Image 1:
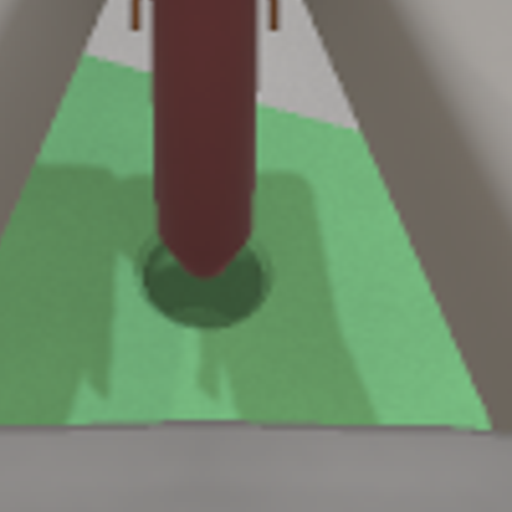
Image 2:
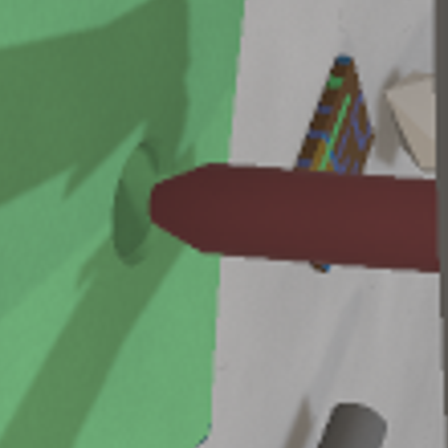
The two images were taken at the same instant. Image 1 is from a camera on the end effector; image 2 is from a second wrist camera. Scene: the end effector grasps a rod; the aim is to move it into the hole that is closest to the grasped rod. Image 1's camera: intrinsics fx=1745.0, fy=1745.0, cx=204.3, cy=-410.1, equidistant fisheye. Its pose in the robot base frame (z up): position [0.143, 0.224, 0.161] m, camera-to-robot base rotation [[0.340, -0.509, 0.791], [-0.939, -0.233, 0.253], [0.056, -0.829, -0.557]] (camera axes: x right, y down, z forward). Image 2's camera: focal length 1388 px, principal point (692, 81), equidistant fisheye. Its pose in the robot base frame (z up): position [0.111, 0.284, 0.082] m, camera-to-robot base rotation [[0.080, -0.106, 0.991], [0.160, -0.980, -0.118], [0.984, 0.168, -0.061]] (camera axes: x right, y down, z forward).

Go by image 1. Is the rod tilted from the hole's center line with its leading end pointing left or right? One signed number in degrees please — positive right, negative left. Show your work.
Leading end at (204, 262)
30 mm back along its center line: (204, 22)
If it were straight, that would be at (225, 56)
The difference has a component of 24.2 px left
At about 12.26 px/mm, that's 24.2 / 12.26 = 2.0 mm
Its rear end leans asin(2.0 / 30) = 4° that way, so its leading end points right
So: 4

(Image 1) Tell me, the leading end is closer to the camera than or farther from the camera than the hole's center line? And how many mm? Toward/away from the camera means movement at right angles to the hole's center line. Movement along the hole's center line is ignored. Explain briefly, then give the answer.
Image 1: leading end at (204, 262), hole at (203, 271)
Image 2: leading end at (156, 203), hole at (142, 201)
Let g be the gap along the axis, d the offset away from image 1's camera, and s the offset to the right in image 1
s ≈ 0.0 mm
In image 1 it looks 0.9 mm out along the axis: 0.56 g + 0.83 d = 0.9
In image 2 it looks 1.4 mm out along the axis: 0.91 g + 0.36 d + 0.22 s = 1.4
Solving: g = 1.5 mm, d = 0.1 mm
So: farther, 0.1 mm

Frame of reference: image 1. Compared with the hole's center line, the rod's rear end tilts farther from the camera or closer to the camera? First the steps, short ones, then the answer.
Leading end at (204, 262)
30 mm back along its center line: (204, 22)
If it were straight, that would be at (225, 56)
The difference has a component of 34.1 px farther from the camera
At about 9.09 px/mm, that's 34.1 / 9.09 = 3.8 mm
Its rear end leans asin(3.8 / 30) = 7° that way, so its leading end points closer to the camera
So: farther

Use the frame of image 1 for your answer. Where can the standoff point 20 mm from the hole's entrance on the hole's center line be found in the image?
(216, 144)

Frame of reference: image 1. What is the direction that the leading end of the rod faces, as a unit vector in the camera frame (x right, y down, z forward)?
[0.00, 0.90, 0.45]

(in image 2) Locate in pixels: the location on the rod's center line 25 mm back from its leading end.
(401, 223)

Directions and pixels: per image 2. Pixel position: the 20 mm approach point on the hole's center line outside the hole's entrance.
(328, 241)

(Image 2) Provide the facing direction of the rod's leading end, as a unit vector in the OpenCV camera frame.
[-1.00, -0.06, -0.03]

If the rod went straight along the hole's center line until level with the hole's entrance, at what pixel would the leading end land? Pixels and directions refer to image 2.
(143, 200)

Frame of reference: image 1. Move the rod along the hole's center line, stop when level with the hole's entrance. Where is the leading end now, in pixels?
(203, 271)
